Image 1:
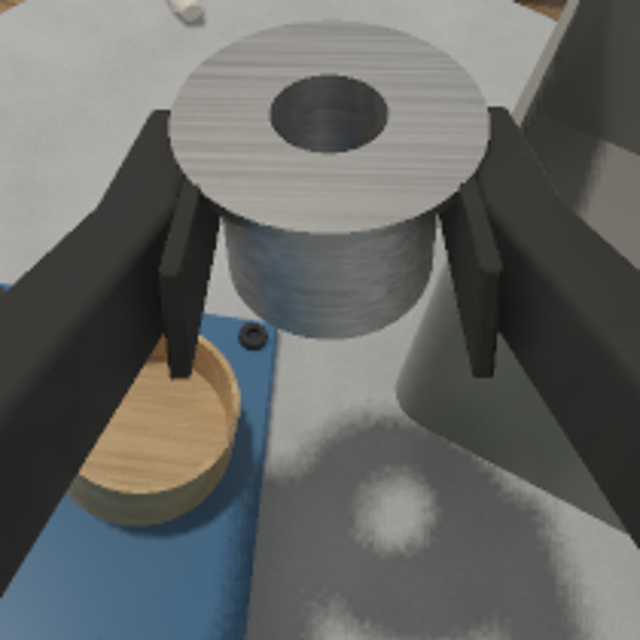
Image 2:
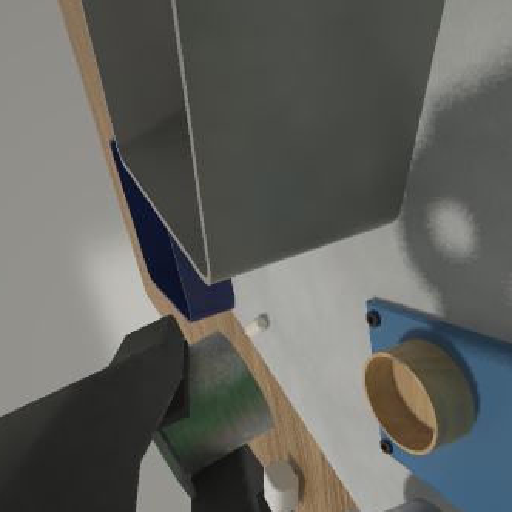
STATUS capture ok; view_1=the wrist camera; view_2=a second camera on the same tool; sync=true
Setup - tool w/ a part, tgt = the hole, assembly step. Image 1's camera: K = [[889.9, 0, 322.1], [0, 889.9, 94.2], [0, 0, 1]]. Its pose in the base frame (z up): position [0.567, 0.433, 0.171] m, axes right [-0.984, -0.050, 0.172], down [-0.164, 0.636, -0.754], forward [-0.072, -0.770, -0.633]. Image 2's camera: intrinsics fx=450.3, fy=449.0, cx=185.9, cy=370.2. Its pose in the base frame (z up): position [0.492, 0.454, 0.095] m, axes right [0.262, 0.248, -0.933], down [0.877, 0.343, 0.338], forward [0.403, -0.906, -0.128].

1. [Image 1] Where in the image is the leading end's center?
(330, 253)
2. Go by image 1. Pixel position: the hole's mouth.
(146, 400)
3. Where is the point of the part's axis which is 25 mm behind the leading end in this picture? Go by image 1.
(329, 137)
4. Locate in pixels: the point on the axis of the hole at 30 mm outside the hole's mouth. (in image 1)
(155, 304)
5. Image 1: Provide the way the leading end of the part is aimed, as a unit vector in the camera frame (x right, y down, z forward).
[0.01, 0.77, 0.64]
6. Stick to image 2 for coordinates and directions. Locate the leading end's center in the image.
(243, 379)
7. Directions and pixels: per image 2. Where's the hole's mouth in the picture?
(396, 403)
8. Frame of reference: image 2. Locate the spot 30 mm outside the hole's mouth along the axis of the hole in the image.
(313, 436)
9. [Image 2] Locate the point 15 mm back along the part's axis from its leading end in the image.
(198, 404)
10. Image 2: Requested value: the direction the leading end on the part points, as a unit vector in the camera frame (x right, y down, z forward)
[0.87, -0.50, 0.06]
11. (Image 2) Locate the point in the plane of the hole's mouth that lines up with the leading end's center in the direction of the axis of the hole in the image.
(385, 326)
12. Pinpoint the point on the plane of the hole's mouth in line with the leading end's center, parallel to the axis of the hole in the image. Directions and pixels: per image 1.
(286, 409)
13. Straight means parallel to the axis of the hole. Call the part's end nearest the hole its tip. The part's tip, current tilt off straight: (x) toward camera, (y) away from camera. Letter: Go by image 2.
x
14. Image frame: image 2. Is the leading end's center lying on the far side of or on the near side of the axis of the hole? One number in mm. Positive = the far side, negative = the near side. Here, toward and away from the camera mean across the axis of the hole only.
-12.6
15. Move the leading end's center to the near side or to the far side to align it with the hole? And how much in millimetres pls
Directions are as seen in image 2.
far side, 12.6 mm
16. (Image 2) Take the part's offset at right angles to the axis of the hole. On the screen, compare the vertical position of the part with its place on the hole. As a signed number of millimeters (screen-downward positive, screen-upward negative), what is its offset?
-23.5 mm
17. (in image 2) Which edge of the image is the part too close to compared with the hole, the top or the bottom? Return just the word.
top
